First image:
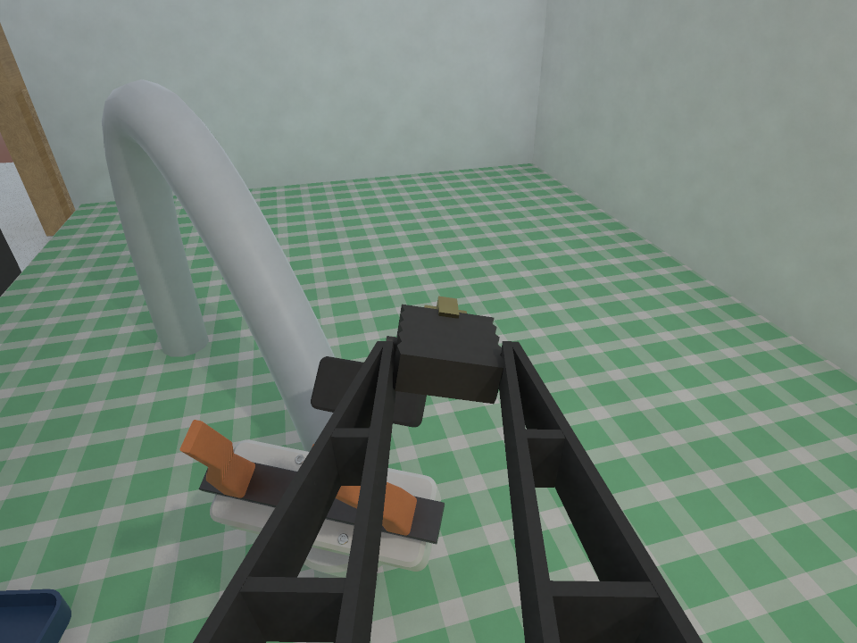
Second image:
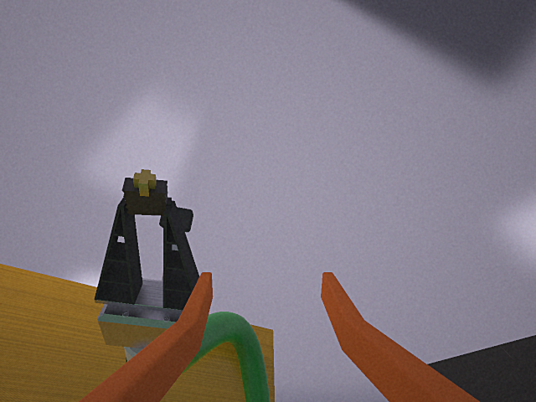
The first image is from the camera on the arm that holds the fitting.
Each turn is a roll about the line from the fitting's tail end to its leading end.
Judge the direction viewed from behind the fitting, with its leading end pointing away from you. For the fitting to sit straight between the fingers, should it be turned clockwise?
No

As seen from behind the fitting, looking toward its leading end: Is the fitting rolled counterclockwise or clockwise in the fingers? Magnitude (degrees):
Clockwise, 10°

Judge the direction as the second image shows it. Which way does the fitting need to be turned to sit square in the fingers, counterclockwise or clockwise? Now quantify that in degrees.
Clockwise, 10°

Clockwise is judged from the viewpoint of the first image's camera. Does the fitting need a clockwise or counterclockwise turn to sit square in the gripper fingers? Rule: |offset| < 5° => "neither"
Counterclockwise
